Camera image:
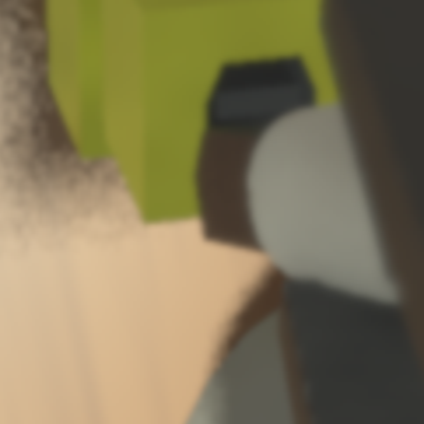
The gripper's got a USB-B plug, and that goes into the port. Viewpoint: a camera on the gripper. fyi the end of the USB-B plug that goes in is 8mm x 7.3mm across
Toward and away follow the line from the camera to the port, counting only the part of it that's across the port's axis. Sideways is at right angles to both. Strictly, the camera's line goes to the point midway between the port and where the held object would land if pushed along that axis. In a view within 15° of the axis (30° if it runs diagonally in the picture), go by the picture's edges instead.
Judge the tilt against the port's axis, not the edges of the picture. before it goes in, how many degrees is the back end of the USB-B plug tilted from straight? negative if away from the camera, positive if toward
+16.8°
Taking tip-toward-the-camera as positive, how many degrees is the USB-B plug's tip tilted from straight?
-16.8 degrees
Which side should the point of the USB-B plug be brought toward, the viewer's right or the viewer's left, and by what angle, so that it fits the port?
The viewer's right, 23.8°
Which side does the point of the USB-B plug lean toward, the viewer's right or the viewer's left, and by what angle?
The viewer's left, 23.8°
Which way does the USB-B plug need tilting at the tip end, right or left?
Right
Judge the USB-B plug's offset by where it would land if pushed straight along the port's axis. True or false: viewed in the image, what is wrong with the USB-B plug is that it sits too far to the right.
False
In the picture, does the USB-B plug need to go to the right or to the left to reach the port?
It needs to go to the right.
